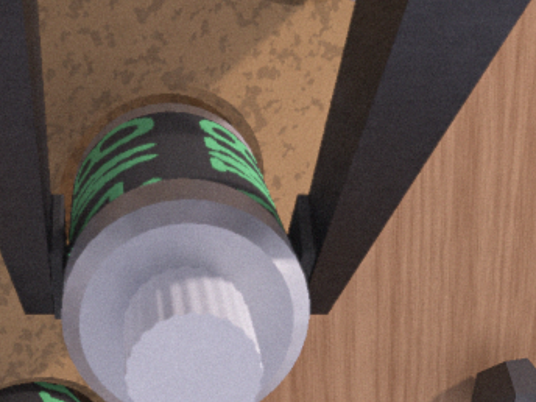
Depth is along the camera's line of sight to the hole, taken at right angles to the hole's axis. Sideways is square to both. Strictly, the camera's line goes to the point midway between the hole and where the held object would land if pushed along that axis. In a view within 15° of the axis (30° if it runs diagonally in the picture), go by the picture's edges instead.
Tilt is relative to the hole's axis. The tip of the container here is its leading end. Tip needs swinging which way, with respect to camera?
Toward the camera.
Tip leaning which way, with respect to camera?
Away from the camera.
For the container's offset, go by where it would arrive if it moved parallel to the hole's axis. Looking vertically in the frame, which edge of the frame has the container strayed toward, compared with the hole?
The top edge
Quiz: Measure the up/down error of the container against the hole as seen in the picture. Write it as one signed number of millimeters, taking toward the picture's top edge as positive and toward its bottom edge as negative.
+1 mm
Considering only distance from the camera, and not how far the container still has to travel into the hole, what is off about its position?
It is too close to the camera
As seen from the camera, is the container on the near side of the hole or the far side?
near
